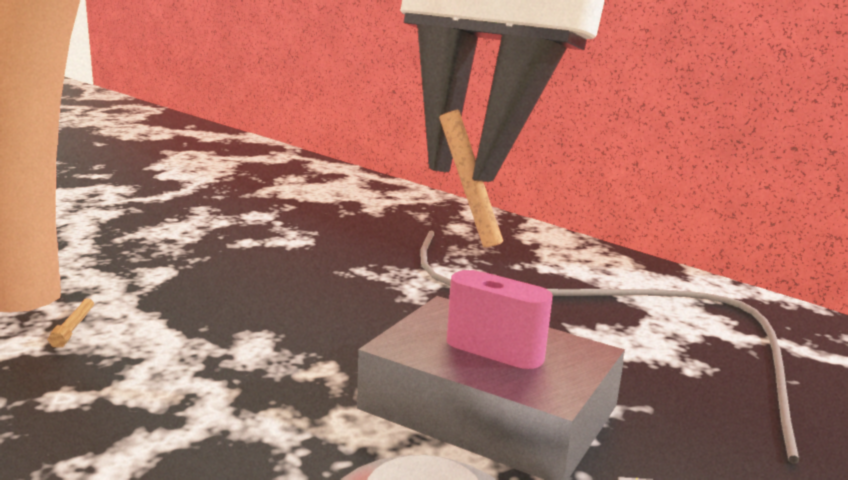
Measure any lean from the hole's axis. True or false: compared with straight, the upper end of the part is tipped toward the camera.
False

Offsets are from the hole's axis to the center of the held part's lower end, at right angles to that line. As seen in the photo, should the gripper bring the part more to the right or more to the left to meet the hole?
It should bring it more to the right.

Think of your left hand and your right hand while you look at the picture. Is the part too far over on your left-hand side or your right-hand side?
It's too far over on the left-hand side.

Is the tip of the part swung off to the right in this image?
Yes.

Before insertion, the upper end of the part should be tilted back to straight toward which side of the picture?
Right
